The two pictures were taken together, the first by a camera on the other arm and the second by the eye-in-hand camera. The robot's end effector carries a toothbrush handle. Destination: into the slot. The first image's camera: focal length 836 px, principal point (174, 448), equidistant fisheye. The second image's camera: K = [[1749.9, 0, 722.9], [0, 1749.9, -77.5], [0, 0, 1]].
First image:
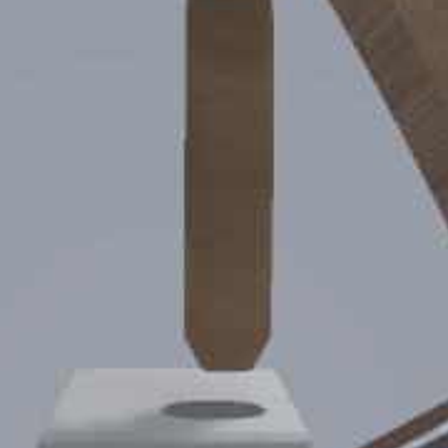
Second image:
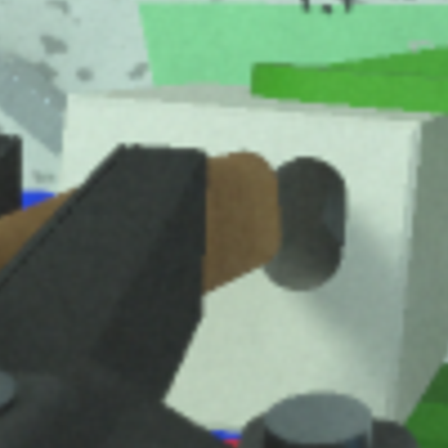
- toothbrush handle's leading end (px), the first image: (227, 369)
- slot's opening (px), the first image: (213, 409)
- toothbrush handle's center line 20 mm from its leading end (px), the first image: (228, 207)
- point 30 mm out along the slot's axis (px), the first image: (216, 158)
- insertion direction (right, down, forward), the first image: [0.00, 0.95, 0.31]
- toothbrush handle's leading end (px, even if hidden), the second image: (256, 206)
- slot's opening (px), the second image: (303, 224)
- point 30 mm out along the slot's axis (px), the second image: (228, 263)
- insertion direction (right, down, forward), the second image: [-0.04, 0.07, 1.00]
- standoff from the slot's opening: 4.2 mm
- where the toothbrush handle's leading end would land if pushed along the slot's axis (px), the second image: (266, 202)
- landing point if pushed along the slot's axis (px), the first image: (226, 402)
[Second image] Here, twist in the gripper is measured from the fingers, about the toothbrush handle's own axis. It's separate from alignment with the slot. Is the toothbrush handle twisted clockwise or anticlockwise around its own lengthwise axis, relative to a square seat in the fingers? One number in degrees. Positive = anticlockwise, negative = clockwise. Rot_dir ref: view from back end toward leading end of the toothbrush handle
10
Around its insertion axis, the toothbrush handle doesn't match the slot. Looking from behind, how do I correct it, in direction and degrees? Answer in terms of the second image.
Clockwise by 10°
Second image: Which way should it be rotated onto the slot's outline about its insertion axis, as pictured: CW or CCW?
CW
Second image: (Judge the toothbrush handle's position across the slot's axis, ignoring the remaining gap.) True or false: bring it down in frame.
True
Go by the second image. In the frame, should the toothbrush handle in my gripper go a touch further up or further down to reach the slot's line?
down
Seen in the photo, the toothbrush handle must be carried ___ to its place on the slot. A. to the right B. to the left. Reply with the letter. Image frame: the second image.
A
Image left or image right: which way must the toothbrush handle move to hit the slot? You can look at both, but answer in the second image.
Image right
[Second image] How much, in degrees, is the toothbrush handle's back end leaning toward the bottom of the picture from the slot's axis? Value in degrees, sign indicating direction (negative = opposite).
0
